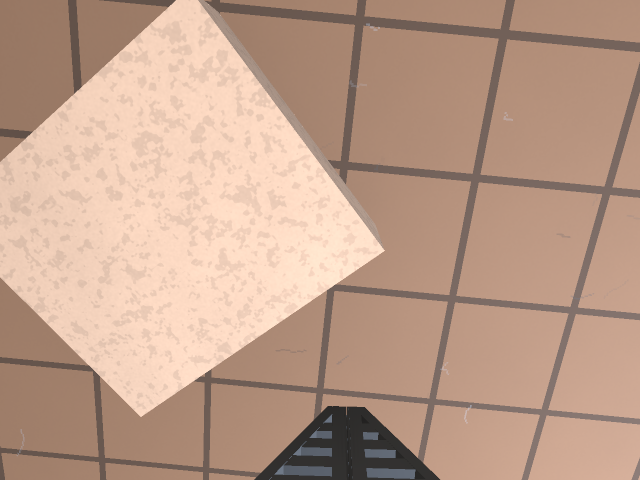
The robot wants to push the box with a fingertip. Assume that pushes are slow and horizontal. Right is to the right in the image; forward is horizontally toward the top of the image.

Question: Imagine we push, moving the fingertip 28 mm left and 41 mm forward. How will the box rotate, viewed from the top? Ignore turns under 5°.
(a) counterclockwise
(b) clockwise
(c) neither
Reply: c
